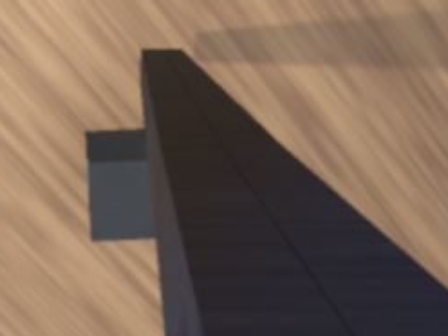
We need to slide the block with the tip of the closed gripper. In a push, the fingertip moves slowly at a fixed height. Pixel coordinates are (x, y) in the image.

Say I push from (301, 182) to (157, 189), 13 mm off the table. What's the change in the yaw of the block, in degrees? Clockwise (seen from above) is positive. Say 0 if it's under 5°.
0
